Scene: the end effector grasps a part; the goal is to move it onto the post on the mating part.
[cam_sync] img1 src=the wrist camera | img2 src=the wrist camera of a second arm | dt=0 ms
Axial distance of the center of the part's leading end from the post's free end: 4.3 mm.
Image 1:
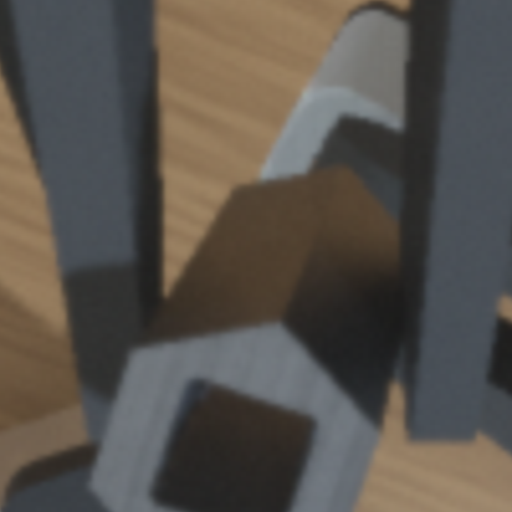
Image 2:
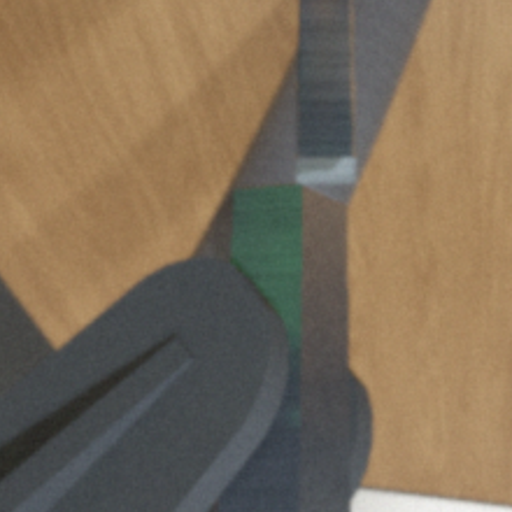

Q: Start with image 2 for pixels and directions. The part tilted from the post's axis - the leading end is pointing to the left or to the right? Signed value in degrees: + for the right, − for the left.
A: 0
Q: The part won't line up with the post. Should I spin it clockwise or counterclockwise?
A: Spin it 10° clockwise.
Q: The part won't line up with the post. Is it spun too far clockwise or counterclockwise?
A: It's spun 10° too far counterclockwise.
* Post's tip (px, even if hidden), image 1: [285, 320]
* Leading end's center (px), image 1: [310, 269]
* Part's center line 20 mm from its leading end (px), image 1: [279, 346]
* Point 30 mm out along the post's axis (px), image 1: [233, 448]
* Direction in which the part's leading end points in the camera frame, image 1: [0.11, -0.25, 0.96]
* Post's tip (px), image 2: [325, 170]
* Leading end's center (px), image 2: [280, 208]
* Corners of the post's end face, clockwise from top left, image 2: [295, 157], [355, 157], [354, 182], [297, 182]
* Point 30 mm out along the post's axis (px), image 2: [325, 467]
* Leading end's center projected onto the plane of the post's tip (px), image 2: [281, 171]
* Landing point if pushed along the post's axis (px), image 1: [316, 255]
